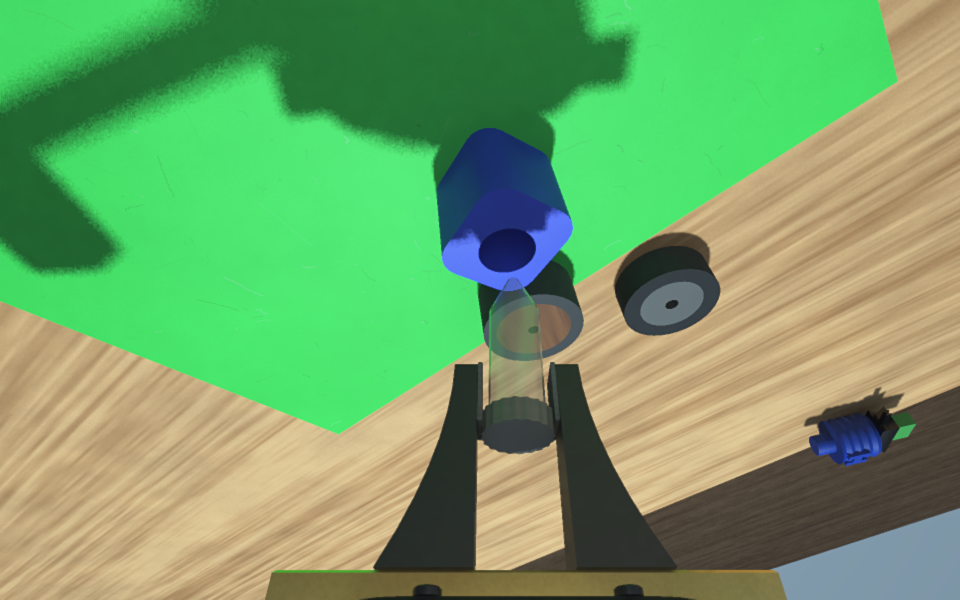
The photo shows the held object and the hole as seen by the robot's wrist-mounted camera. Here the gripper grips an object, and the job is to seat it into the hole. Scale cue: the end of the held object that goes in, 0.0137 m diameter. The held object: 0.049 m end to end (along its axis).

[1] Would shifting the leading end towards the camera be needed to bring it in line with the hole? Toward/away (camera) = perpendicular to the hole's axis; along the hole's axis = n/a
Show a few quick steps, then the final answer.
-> Leading end at (513,281), hole at (507,251)
Gap along the axis ≈ 11.4 mm
Pushed straight in, it lands at (507,255)
Its miss has a component of 4.0 px away from the camera
Scale that way ≈ 2.43 px/mm
Offset = 4.0 / 2.43 = 1.6 mm
So: yes
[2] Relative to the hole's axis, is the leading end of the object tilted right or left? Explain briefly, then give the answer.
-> Leading end at (513,281)
30 mm back along its center line: (515,367)
If it were straight, that would be at (530,364)
The difference has a component of 15.4 px left
At about 3.96 px/mm, that's 15.4 / 3.96 = 3.9 mm
Its rear end leans asin(3.9 / 30) = 7° that way, so its leading end points right
So: right
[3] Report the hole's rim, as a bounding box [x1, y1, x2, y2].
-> [478, 228, 536, 272]
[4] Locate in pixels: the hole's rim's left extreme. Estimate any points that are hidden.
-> (478,257)
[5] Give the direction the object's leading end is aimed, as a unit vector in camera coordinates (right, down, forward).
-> [0.01, -0.74, 0.67]
